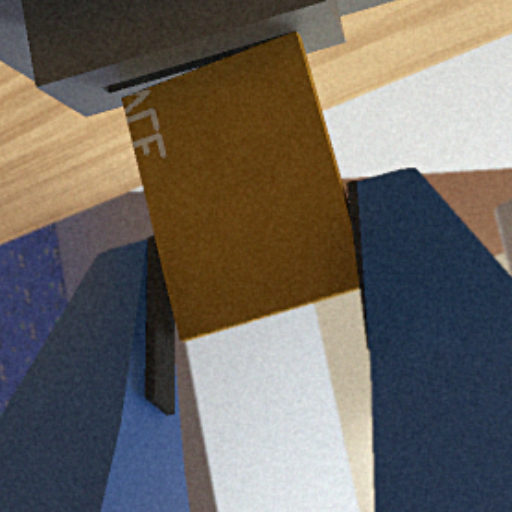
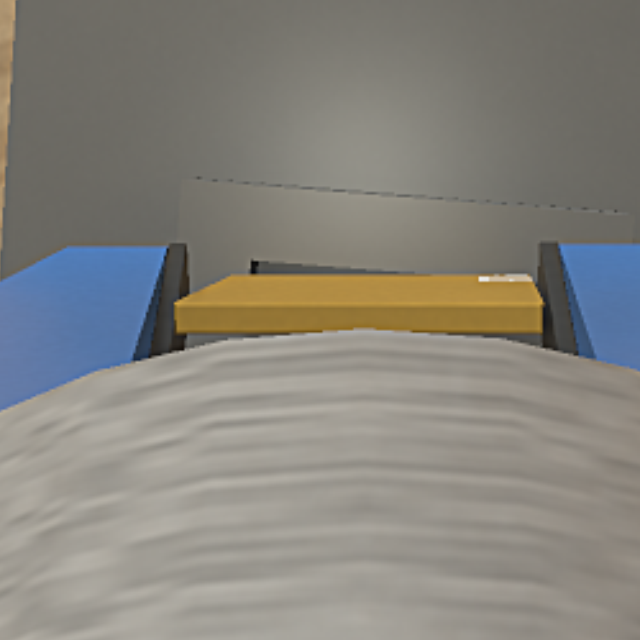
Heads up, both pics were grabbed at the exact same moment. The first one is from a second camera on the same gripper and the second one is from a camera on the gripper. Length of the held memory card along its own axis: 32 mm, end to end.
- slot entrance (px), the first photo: [195, 64]
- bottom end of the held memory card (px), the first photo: [209, 66]
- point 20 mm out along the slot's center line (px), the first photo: [226, 217]
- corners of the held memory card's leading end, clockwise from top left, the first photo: [121, 97], [295, 29], [300, 34], [128, 101]
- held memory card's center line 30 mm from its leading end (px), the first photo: [269, 298]
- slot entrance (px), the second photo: [400, 288]
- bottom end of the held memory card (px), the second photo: [380, 288]
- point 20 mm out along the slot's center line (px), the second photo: [406, 305]
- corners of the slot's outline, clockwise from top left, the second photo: [250, 260], [553, 284], [550, 317], [248, 293]
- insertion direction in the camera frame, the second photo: [0.00, -0.10, 1.00]
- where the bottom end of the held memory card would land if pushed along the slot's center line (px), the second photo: [380, 287]
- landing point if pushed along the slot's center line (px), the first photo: [207, 60]

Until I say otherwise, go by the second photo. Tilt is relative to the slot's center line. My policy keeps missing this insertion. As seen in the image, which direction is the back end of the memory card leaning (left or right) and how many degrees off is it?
Left, 3.1 degrees

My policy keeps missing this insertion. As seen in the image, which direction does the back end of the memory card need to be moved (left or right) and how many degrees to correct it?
Right, 3.1 degrees

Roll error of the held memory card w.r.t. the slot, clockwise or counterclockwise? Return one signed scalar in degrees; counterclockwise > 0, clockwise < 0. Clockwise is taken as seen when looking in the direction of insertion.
4.8

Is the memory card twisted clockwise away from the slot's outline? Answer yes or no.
No

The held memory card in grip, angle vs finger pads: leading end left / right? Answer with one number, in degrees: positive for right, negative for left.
3.1

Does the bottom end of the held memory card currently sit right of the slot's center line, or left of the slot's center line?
left

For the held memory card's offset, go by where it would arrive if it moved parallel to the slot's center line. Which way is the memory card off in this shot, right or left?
It's off to the left.
